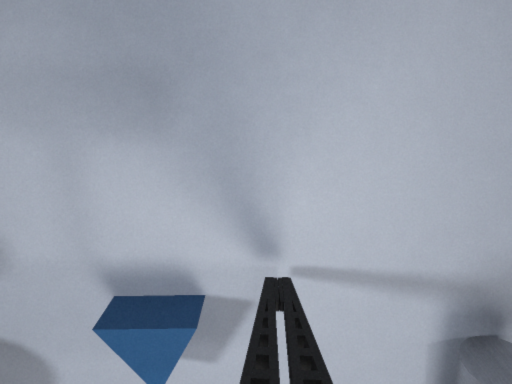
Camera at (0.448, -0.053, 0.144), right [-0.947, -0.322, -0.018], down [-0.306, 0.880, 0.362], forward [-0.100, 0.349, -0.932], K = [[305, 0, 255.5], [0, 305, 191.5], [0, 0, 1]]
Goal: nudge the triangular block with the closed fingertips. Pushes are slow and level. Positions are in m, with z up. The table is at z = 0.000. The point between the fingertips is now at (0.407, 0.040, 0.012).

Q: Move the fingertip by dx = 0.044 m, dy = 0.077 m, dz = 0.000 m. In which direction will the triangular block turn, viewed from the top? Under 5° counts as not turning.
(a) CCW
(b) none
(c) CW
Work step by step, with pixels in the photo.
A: The push goes from (277, 282) to (163, 362).
In the photo, it goes mostly left.
The center of mass is at (156, 333).
The push's line passes below the center of mass.
Pushing left, below the center of mass, turns it clockwise.
Answer: c

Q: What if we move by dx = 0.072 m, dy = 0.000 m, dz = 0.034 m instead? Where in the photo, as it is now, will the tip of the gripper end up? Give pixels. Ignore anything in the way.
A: (110, 286)

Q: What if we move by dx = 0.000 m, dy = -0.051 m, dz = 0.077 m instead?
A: (370, 324)

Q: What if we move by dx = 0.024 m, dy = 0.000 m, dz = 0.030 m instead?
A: (228, 312)

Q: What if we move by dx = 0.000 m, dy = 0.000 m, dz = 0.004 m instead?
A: (277, 287)
